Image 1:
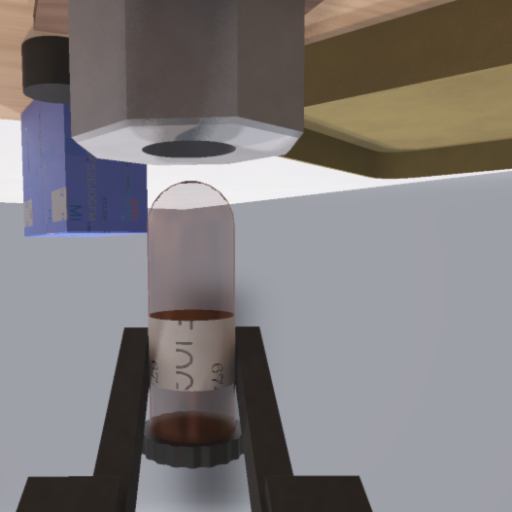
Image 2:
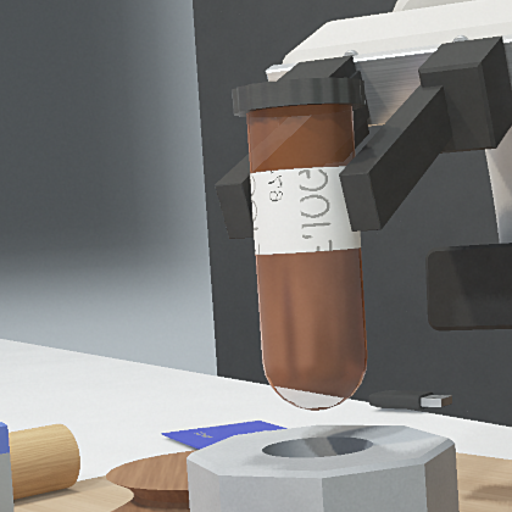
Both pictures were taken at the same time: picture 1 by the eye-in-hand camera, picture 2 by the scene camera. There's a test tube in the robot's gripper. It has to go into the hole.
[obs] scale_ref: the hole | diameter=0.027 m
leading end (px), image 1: [190, 181]
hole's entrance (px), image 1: [188, 150]
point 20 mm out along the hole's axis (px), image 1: [189, 220]
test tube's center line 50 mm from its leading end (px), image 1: [191, 354]
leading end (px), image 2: [318, 409]
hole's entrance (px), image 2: [317, 446]
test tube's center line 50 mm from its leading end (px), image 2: [305, 202]
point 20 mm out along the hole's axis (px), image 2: [312, 364]
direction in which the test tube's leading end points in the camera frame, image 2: [0.06, 1.00, 0.04]
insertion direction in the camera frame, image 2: [0.06, 1.00, 0.04]
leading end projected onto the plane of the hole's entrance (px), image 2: [320, 446]
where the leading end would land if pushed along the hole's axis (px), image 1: [190, 149]

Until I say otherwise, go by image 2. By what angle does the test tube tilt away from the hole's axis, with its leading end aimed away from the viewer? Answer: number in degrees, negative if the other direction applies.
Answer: 0

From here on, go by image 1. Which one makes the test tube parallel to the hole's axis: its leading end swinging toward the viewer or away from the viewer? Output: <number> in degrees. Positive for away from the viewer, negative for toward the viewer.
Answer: 0
